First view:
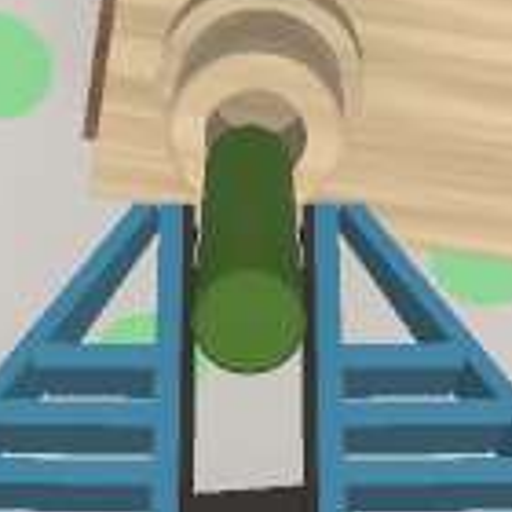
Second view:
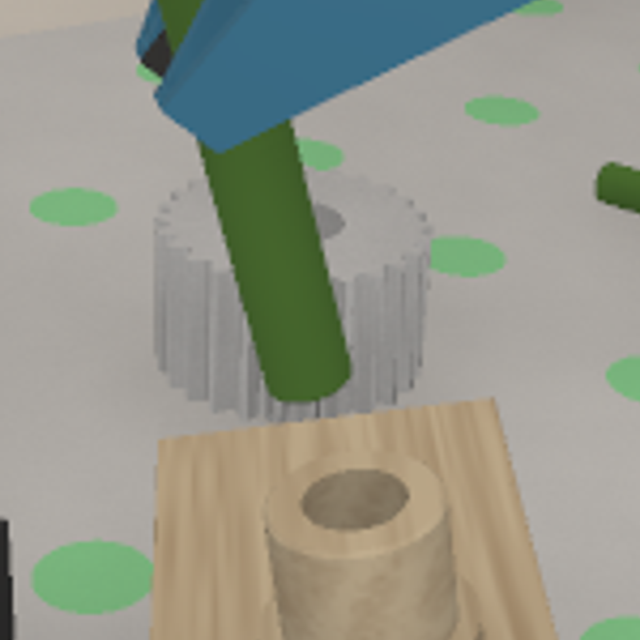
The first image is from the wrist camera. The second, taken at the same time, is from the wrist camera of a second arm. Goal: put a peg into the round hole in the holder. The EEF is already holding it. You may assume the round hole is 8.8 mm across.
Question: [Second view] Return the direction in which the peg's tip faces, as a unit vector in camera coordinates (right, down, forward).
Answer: [0.20, 0.82, 0.54]
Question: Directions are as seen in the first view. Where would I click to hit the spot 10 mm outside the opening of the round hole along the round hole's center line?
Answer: [250, 184]
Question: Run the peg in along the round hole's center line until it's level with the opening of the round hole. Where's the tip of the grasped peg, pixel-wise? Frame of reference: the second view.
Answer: [327, 505]
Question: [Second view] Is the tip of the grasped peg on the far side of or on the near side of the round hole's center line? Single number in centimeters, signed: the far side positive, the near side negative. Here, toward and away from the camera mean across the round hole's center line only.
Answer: -0.04
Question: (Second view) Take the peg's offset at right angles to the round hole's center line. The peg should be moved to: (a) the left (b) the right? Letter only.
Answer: b
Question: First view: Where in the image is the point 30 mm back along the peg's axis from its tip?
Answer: [248, 304]
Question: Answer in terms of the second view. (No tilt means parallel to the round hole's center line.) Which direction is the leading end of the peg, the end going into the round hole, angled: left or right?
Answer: right
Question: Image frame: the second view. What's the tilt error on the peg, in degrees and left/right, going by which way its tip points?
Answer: 6° right
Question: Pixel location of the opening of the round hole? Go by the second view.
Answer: [354, 499]
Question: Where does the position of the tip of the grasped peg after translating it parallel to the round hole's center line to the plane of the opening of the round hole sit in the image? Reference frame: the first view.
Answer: [254, 112]
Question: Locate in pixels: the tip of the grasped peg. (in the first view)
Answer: [248, 165]
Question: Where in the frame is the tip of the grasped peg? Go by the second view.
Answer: [310, 383]
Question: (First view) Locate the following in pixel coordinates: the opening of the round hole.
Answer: [255, 137]
